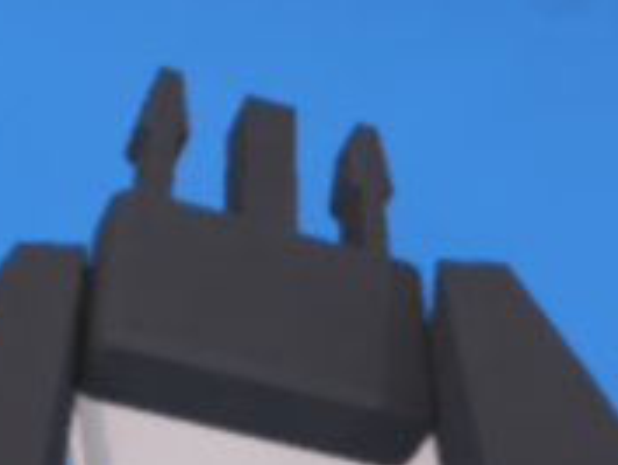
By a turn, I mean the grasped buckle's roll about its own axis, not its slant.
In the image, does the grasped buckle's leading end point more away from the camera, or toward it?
away

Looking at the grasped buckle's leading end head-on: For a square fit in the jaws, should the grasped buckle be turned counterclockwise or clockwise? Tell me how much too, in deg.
17° clockwise

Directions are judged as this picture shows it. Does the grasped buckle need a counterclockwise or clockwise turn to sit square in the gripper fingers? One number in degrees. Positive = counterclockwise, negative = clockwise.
17

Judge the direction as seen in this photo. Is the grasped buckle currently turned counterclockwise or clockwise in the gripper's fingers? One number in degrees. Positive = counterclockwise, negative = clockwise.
-17

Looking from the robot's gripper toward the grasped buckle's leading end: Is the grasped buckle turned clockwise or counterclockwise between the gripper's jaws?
clockwise
